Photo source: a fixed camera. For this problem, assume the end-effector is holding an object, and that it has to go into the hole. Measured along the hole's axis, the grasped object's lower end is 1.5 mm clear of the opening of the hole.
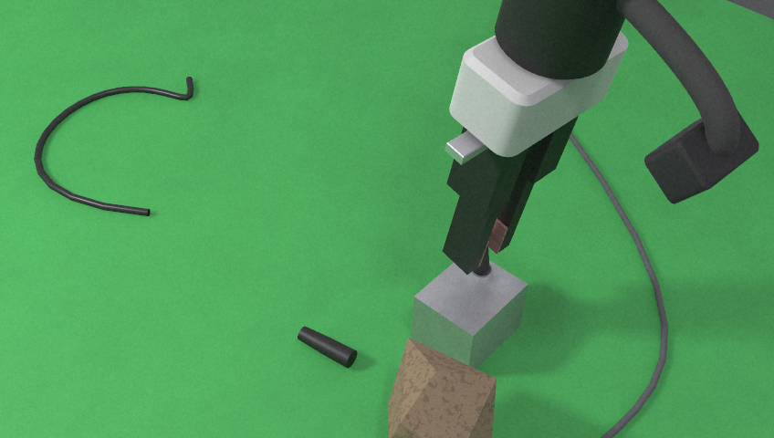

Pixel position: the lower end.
(482, 267)
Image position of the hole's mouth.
(481, 268)
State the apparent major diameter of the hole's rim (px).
20
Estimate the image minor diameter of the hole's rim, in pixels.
14
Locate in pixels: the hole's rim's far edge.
(482, 261)
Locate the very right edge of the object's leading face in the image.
(489, 267)
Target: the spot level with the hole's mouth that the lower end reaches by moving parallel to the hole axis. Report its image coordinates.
(481, 268)
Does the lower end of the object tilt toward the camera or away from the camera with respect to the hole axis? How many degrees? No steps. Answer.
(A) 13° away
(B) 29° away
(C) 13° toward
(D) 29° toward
A
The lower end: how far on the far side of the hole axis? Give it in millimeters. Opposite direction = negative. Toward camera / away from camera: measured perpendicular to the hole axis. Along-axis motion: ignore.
0.0
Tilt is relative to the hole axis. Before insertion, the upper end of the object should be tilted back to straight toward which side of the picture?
Right
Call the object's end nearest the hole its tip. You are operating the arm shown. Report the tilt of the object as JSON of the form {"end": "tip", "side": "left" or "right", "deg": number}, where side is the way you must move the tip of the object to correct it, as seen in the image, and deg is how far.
{"end": "tip", "side": "left", "deg": 9}
